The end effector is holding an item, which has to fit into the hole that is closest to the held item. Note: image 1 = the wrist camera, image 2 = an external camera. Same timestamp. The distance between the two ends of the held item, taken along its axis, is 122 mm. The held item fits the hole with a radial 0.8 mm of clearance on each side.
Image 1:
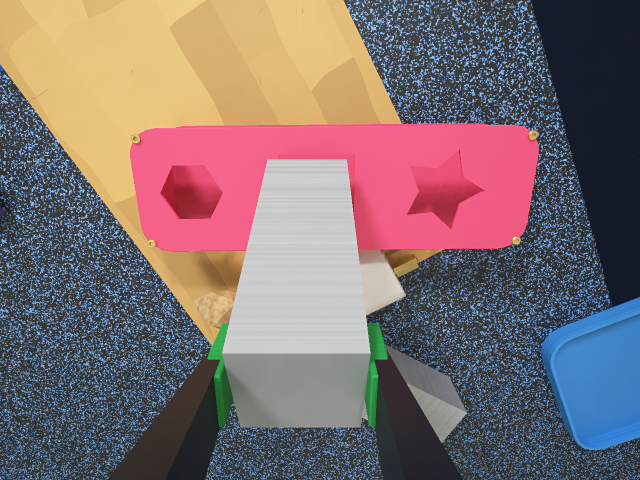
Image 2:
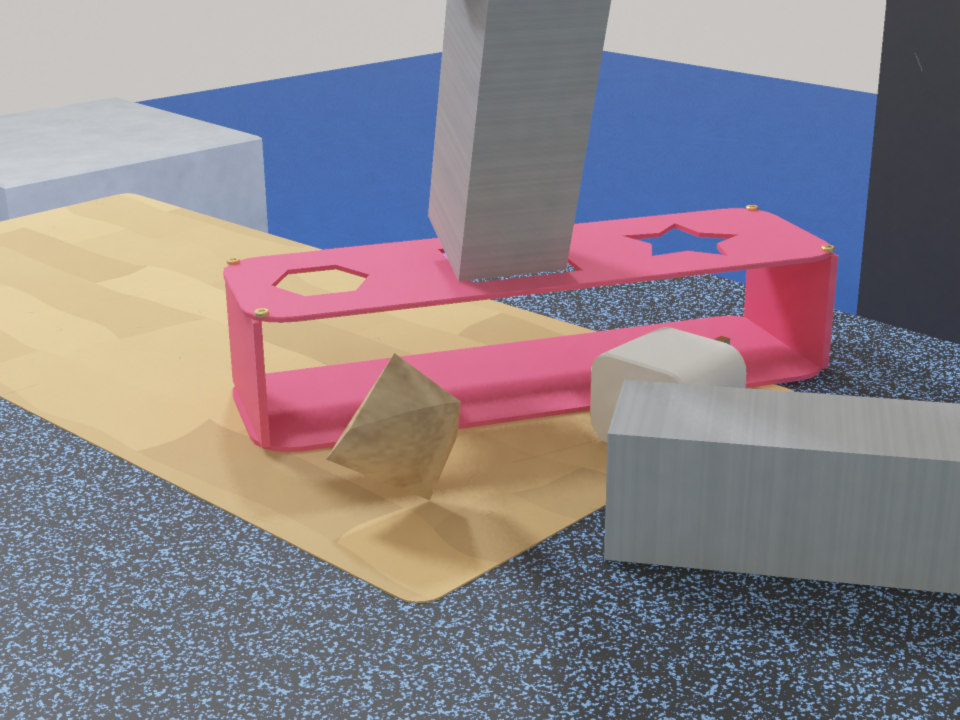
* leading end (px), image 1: [307, 193]
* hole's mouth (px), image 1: [316, 192]
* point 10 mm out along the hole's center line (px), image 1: [316, 195]
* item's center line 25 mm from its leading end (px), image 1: [306, 219]
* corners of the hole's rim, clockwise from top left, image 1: [277, 154], [355, 153], [353, 227], [280, 228]
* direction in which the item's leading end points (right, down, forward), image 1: [0.00, -0.62, 0.78]
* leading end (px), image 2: [496, 242]
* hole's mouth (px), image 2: [508, 259]
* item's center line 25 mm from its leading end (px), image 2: [503, 186]
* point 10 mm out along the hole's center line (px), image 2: [508, 233]
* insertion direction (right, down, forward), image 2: [0.01, 0.93, 0.37]
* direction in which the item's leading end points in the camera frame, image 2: [-0.09, 0.76, 0.65]
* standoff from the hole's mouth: 7.2 mm
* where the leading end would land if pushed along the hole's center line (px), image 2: [496, 260]
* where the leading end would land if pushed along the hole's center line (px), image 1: [308, 191]

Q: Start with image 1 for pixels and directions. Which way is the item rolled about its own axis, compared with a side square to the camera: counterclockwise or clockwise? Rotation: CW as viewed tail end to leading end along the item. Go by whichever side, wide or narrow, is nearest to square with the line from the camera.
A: counterclockwise

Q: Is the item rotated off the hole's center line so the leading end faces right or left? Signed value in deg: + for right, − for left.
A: 0.1

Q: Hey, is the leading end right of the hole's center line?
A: no

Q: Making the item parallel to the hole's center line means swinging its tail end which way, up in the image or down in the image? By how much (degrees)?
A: 19.7° up

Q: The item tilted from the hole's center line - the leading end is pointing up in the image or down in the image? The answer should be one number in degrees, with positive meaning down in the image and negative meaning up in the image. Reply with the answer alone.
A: -19.7

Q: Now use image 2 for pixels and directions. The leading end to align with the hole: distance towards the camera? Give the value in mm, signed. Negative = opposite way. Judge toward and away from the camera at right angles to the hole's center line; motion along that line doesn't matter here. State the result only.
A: -1.3

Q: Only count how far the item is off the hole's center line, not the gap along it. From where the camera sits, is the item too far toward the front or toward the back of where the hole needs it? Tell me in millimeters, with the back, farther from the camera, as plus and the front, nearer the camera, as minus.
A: -1.3 mm

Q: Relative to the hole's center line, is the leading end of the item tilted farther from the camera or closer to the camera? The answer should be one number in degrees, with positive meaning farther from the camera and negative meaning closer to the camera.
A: 18.8

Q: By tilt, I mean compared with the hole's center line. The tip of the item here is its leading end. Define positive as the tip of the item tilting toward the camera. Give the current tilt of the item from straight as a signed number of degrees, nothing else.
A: -18.8
